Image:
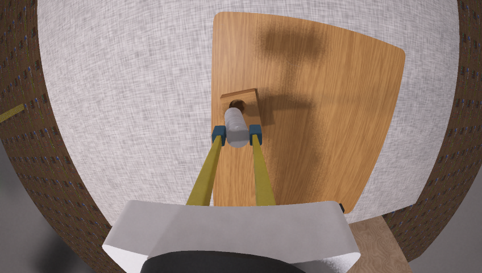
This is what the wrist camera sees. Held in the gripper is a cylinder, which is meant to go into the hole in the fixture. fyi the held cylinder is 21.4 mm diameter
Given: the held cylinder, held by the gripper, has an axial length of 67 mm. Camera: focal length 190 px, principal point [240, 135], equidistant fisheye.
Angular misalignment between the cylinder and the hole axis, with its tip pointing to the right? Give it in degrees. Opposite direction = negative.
-7
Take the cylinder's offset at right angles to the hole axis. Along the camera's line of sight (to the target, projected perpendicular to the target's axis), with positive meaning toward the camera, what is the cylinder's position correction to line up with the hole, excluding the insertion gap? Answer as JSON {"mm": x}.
{"mm": 4.1}
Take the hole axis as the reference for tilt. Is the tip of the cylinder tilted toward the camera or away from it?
away
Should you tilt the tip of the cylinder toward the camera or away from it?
toward
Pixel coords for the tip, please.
[233, 115]
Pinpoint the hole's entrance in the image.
[237, 107]
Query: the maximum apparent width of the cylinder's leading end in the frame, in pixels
17 px
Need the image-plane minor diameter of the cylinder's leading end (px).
16 px
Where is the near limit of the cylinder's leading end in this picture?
[234, 107]
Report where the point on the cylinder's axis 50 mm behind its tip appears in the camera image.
[236, 130]
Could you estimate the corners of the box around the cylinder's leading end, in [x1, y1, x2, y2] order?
[224, 107, 241, 123]
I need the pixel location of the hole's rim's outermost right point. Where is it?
[246, 109]
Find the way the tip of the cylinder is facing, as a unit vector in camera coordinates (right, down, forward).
[-0.10, -0.39, 0.92]
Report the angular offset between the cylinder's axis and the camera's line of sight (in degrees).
17°
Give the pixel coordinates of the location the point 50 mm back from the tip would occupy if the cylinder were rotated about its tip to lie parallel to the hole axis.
[230, 133]
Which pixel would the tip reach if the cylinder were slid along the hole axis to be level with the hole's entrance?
[234, 110]
